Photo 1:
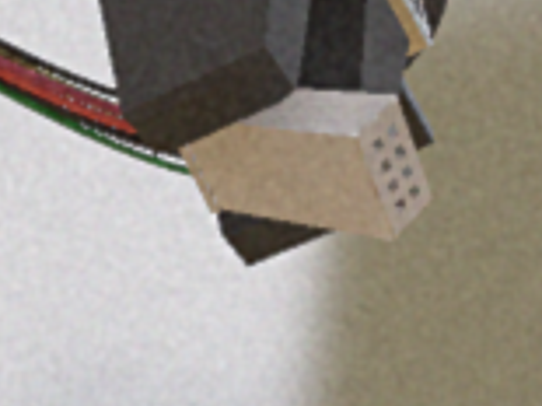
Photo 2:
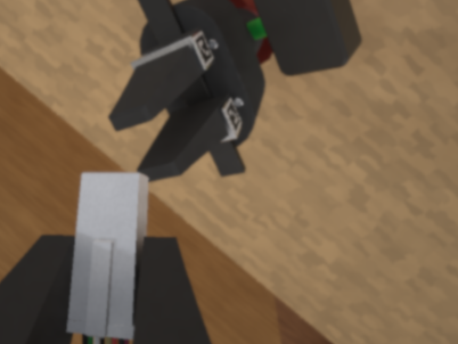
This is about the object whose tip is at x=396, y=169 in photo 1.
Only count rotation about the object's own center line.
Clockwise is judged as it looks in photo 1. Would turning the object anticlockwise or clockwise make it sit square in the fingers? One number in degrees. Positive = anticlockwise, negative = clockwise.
13
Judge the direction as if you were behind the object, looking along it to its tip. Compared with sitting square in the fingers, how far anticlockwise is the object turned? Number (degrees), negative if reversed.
13
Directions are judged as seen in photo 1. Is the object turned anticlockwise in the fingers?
no
